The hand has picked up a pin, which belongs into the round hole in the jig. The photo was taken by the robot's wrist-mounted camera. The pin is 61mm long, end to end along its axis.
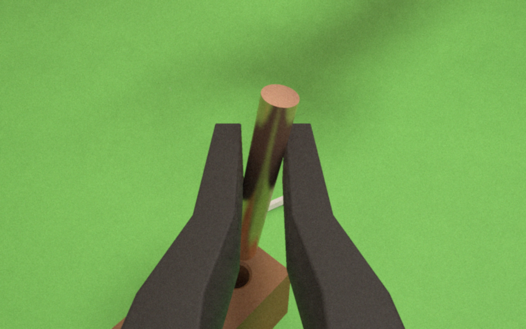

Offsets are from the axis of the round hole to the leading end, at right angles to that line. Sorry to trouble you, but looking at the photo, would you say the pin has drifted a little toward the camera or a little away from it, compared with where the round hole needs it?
away

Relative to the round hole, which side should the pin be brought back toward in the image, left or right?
Left

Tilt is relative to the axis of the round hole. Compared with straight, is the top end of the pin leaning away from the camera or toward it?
Toward

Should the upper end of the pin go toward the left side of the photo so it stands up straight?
Yes
